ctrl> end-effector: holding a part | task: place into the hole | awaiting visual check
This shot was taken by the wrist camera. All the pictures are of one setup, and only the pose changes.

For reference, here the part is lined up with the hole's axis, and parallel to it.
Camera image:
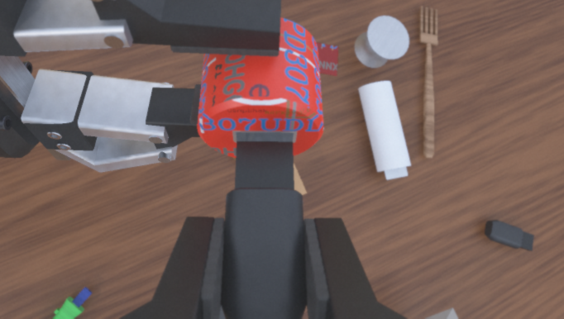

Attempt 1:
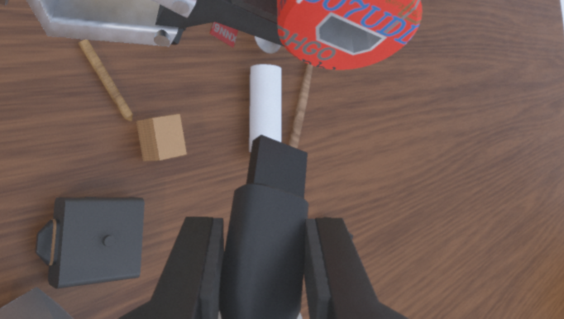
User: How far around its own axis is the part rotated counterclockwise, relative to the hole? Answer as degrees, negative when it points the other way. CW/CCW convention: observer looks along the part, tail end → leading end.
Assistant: -1.4
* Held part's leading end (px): (277, 147)

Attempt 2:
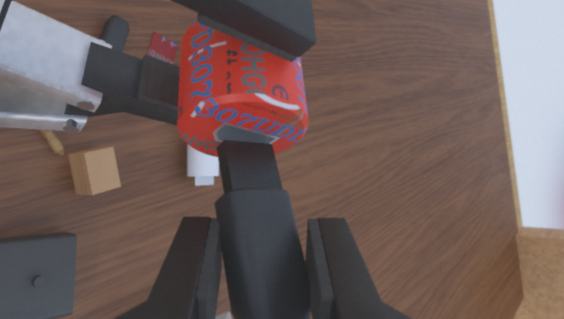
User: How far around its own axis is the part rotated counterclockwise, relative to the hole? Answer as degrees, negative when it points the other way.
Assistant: 3.0
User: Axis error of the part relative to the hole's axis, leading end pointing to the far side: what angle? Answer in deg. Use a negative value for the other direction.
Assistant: -1.6
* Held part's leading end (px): (242, 147)

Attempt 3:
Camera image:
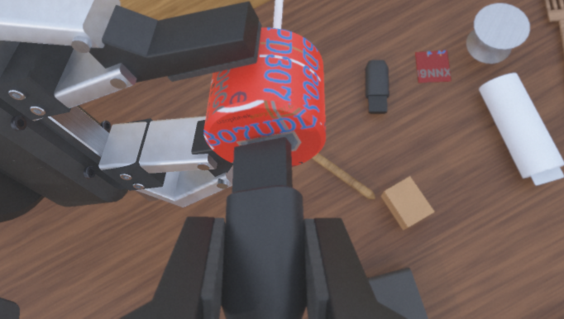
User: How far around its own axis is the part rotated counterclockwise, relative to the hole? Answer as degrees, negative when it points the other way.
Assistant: 0.3
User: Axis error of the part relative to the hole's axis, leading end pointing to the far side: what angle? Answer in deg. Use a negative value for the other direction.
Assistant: -5.1
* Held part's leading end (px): (264, 147)

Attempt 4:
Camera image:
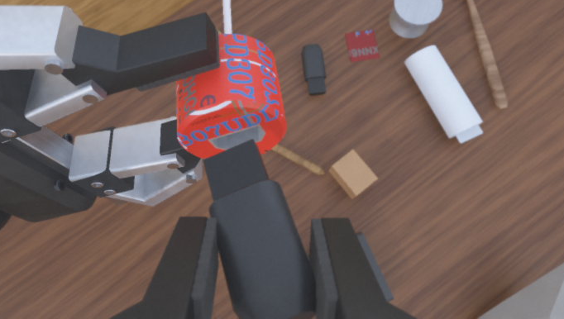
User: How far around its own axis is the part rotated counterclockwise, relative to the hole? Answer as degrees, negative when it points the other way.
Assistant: -4.0
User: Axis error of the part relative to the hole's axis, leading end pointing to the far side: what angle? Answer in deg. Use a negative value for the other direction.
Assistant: 4.3
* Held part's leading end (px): (232, 154)

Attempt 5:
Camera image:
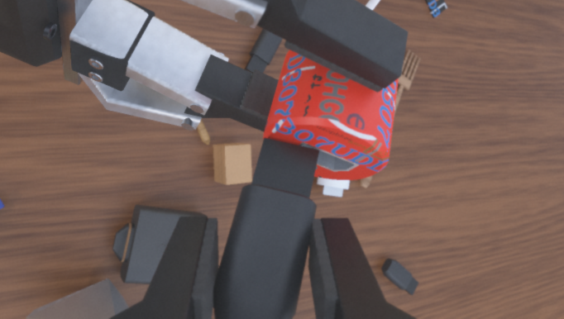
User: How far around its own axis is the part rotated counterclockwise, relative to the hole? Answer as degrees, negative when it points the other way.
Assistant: 20.2
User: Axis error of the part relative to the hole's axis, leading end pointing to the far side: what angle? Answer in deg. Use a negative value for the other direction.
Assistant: 0.0
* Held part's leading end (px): (290, 149)

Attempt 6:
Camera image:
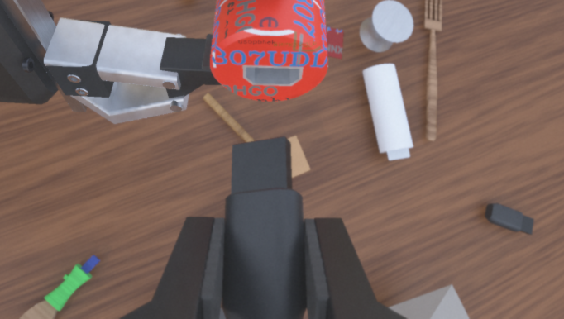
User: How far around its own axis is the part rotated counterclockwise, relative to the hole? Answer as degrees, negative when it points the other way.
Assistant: 22.1
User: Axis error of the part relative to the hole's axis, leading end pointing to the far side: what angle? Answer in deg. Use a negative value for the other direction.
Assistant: -5.1
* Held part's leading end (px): (263, 144)

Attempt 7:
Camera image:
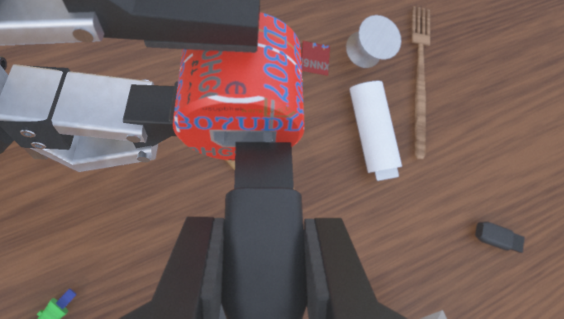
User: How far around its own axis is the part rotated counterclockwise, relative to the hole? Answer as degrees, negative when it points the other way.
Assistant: -1.1
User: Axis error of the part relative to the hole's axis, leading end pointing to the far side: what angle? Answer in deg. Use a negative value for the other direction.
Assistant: 1.4
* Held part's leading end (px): (262, 147)
